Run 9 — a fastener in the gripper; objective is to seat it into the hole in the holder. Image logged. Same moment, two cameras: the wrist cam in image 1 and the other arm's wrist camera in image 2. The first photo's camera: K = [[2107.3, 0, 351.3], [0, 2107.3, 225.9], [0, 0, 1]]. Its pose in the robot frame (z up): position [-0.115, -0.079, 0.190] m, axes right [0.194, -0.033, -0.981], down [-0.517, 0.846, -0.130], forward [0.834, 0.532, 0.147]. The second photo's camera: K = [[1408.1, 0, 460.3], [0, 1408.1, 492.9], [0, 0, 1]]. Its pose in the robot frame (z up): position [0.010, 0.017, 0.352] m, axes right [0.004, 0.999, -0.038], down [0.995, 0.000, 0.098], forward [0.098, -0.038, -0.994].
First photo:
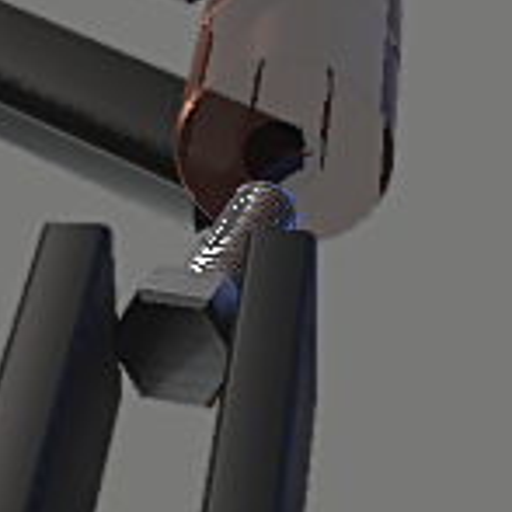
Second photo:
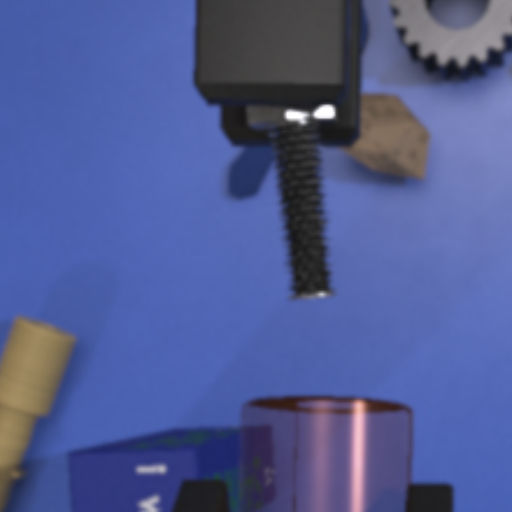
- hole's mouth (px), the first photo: (283, 156)
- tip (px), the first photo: (265, 212)
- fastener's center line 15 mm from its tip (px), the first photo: (198, 314)
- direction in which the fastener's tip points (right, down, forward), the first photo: [0.24, -0.43, 0.87]
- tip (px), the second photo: (312, 298)
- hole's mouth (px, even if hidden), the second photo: (328, 405)
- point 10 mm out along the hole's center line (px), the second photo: (330, 300)
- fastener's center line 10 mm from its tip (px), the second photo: (300, 191)
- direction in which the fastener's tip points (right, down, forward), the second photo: [0.09, 0.98, 0.15]
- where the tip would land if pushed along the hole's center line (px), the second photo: (310, 404)
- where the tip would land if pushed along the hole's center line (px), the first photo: (276, 137)
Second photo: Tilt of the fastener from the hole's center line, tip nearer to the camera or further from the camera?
further
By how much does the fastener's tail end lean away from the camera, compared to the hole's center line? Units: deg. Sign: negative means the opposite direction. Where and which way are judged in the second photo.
-11
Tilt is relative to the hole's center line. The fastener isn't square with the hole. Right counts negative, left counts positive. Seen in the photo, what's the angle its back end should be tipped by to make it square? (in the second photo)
-7°
